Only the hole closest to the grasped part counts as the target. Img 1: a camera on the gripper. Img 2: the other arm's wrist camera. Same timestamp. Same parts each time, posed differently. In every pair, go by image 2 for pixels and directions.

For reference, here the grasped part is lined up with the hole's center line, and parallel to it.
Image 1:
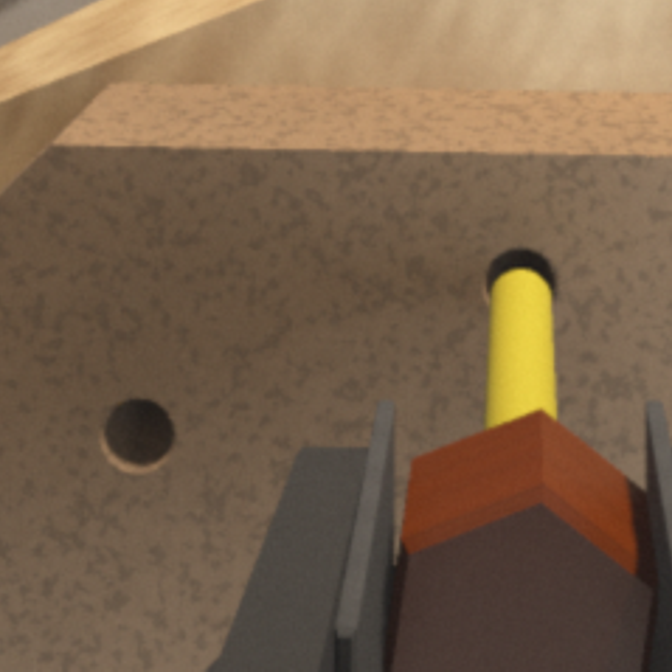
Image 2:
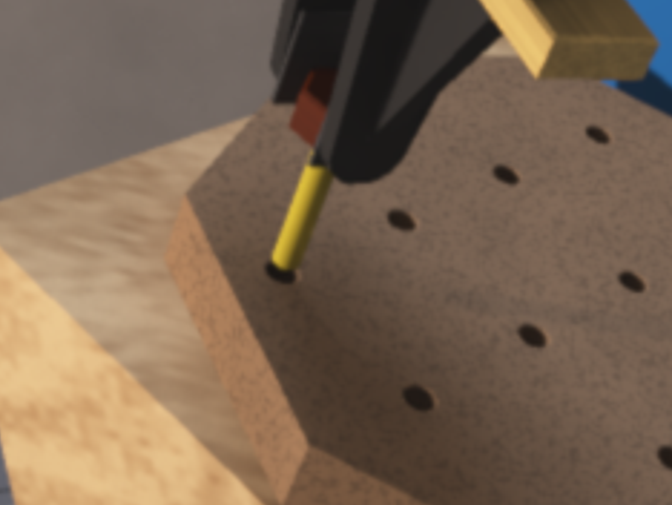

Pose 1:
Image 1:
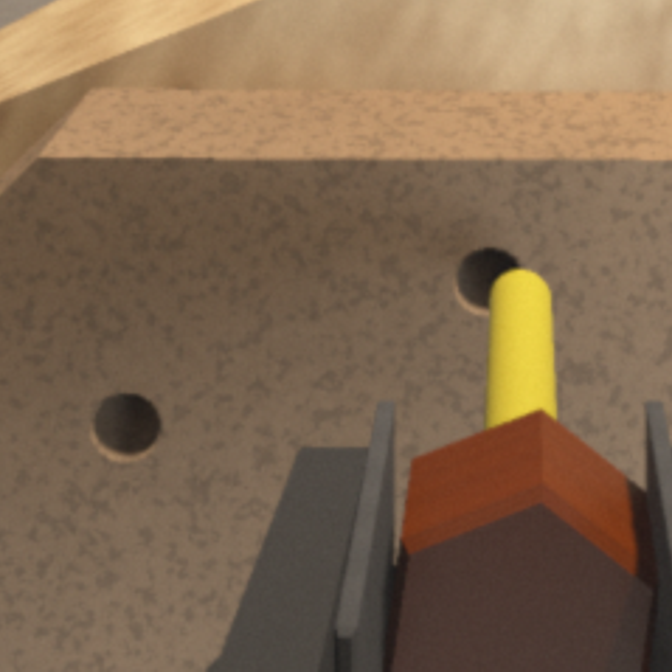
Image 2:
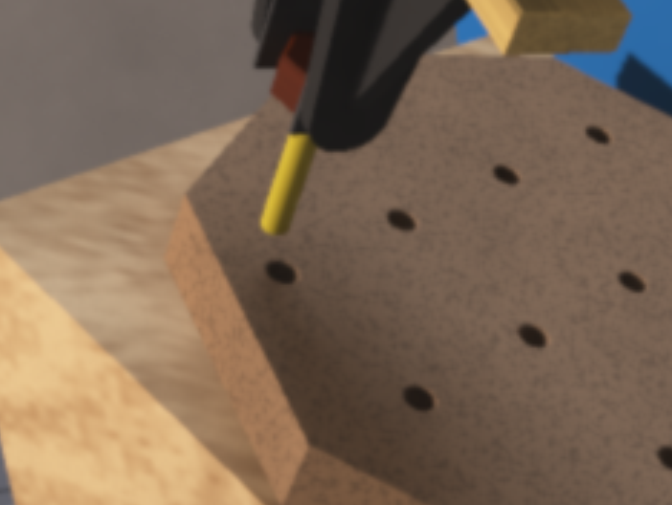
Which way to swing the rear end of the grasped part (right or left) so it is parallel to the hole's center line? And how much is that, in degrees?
1.1° right
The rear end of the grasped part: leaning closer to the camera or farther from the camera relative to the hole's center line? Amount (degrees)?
3.2° closer
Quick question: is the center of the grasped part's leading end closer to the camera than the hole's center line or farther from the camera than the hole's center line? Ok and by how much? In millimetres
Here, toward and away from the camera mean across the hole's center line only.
0 mm
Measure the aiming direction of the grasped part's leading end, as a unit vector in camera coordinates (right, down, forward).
[-0.33, 0.65, 0.68]
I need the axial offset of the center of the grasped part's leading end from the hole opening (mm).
8

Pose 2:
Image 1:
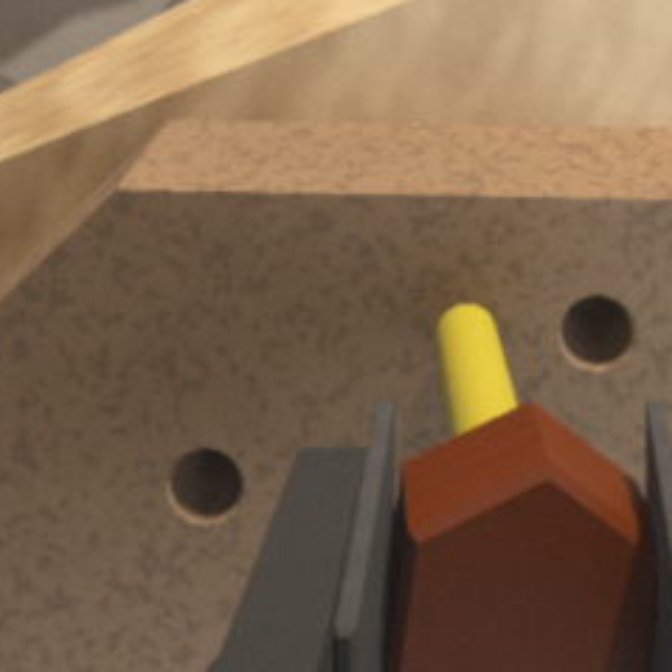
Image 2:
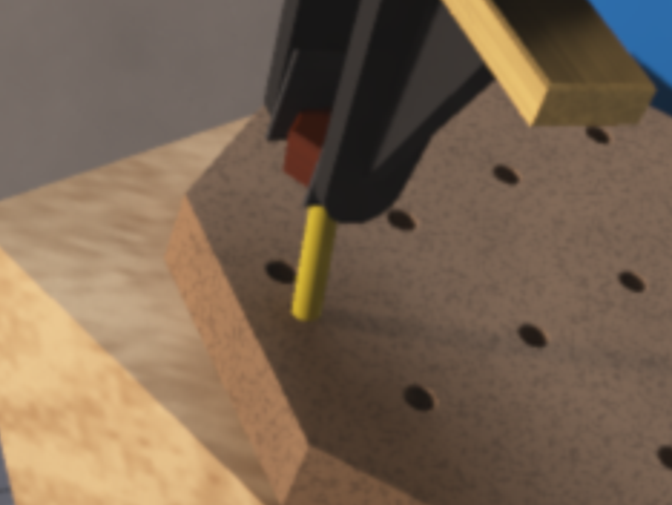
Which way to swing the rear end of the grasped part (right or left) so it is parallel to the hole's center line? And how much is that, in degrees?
9.2° right
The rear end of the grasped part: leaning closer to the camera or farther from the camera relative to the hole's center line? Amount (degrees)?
2.8° farther
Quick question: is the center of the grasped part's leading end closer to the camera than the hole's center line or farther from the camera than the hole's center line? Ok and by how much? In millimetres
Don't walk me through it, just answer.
7 mm closer
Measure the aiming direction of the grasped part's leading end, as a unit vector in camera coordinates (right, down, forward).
[-0.21, 0.76, 0.62]
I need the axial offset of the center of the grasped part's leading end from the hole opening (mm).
1

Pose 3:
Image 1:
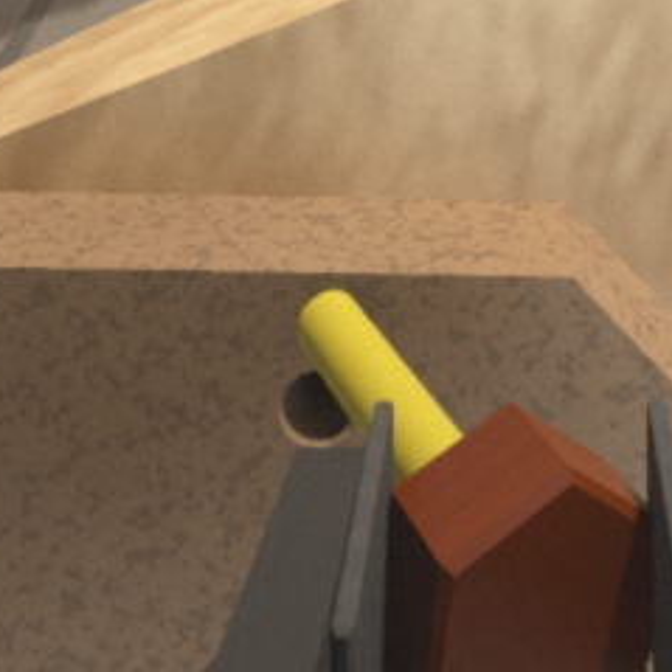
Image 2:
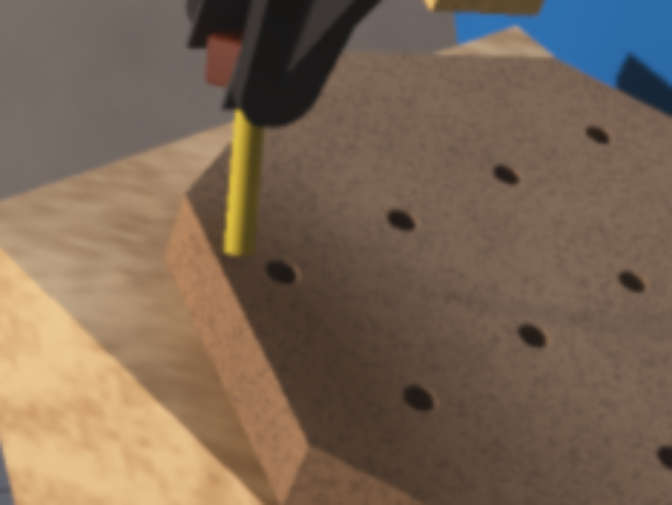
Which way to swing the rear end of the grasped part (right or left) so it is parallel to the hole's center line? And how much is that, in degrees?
14.6° right
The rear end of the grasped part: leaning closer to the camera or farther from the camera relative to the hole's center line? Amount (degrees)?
23.8° farther
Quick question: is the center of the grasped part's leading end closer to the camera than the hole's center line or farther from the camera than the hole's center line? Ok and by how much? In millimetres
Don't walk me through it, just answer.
3 mm closer
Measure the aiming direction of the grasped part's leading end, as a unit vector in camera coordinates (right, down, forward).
[-0.12, 0.94, 0.31]
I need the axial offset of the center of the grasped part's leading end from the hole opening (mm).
3
